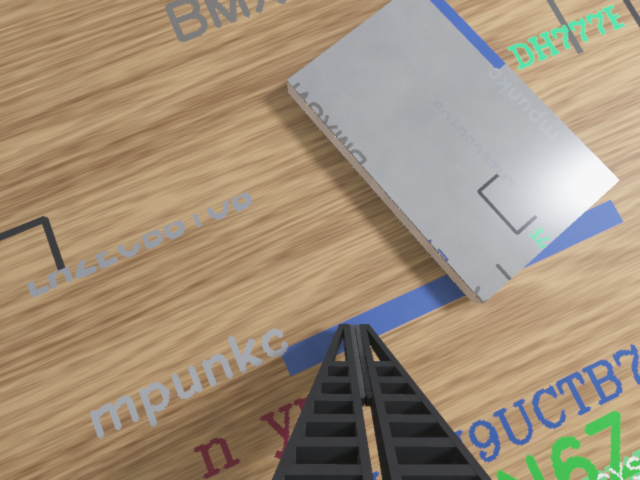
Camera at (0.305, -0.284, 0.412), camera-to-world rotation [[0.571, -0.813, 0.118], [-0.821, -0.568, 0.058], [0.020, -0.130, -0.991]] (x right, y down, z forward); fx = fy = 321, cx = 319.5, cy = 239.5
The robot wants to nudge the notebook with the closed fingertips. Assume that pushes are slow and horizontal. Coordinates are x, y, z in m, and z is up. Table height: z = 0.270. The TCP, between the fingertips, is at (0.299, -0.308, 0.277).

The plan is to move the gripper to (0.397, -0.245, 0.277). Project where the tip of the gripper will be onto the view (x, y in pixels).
(360, 66)

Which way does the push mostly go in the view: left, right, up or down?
up

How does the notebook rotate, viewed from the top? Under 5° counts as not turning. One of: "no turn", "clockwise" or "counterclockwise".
clockwise

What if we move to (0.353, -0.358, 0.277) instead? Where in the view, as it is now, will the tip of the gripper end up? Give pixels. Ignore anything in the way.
(521, 289)
